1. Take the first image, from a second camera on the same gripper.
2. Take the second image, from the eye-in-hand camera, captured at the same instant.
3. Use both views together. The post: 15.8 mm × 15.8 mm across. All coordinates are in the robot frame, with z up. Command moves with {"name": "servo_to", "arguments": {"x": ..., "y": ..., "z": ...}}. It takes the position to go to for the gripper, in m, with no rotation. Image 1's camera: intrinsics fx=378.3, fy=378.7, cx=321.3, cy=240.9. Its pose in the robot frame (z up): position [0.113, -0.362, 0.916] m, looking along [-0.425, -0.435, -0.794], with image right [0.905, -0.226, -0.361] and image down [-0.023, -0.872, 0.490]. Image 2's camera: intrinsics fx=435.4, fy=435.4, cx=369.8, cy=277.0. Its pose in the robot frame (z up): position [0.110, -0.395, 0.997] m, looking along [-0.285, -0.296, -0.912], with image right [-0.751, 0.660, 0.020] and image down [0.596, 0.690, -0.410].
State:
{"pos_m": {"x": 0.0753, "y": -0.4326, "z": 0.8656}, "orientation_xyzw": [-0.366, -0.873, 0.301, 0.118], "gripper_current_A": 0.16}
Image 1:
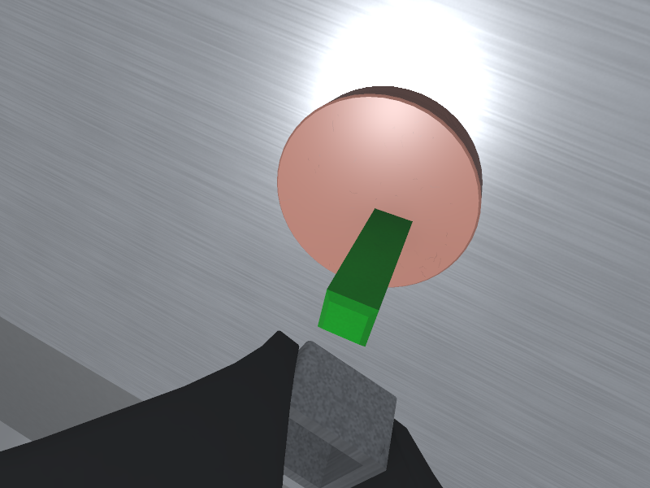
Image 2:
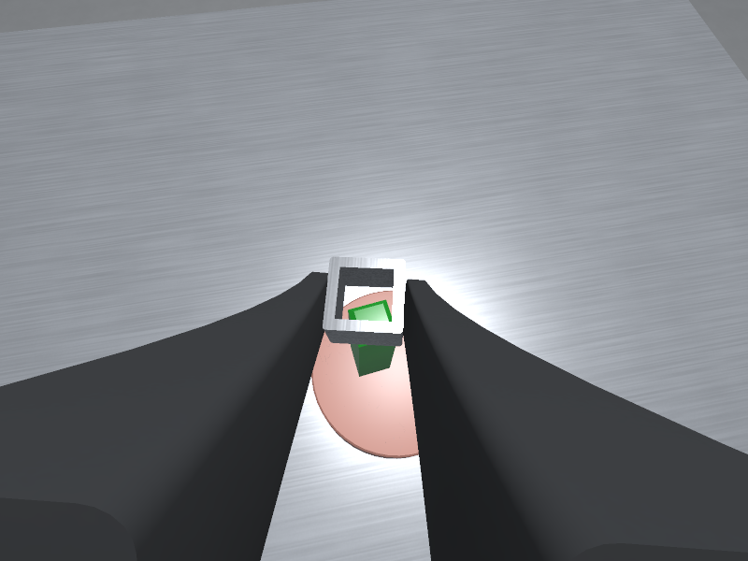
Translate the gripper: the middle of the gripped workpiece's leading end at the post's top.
{"name": "servo_to", "arguments": {"x": 0.0705, "y": -0.4346, "z": 0.8403}}
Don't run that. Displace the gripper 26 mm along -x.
{"name": "servo_to", "arguments": {"x": 0.0493, "y": -0.4326, "z": 0.8656}}
